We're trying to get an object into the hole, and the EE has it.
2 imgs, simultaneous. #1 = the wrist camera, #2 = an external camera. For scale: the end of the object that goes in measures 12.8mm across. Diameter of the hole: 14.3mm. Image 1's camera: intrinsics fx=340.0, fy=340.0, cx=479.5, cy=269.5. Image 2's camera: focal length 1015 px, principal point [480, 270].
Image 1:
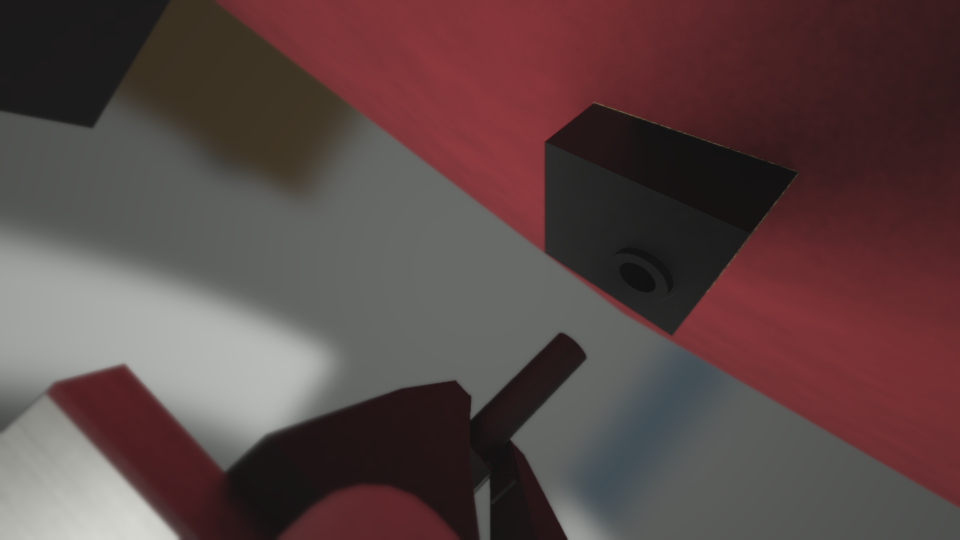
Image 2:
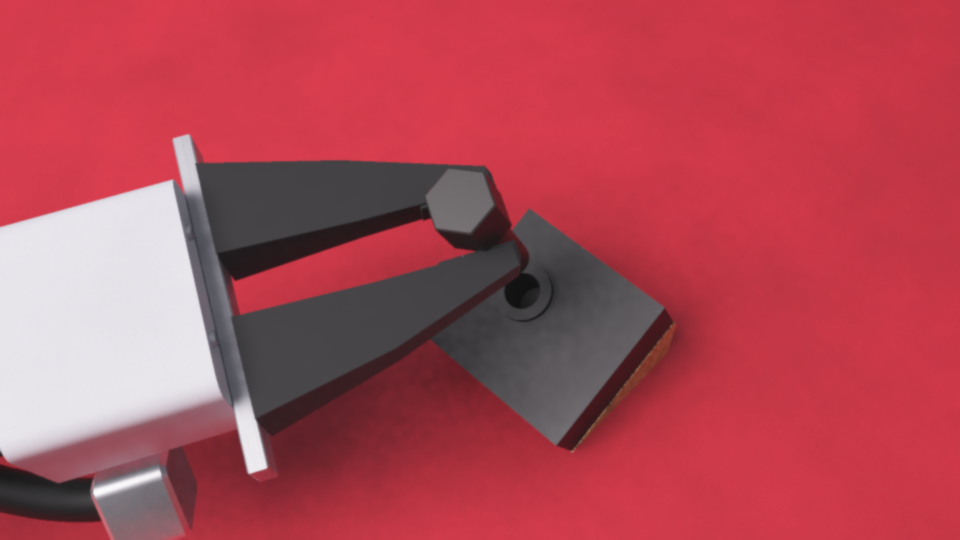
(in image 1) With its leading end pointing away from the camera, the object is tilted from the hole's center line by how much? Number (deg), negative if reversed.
-2
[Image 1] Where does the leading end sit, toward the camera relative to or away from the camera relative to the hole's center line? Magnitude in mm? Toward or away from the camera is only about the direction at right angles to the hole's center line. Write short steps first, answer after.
Image 1: leading end at [572, 346], hole at [636, 277]
Image 2: leading end at [511, 258], hole at [522, 290]
Let g be the gap along the axis, d the offset away from image 1's camera, and s the offset to the right in image 1
s ≈ -0.7 mm
In image 1 it looks 32.2 mm out along the axis: 0.83 g + 0.56 d = 32.2
In image 2 it looks -6.1 mm across the axis (down is positive): -0.99 d - 0.14 s = -6.1
Solving: g = 34.6 mm, d = 6.3 mm
Answer: 6.3 mm away
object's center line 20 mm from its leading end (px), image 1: [532, 386]
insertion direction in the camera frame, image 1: [0.71, -0.63, 0.30]
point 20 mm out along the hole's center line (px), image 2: [508, 278]
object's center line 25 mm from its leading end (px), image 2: [494, 240]
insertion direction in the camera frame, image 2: [0.29, 0.24, 0.93]
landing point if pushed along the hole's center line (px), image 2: [535, 281]
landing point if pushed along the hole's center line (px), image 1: [628, 283]
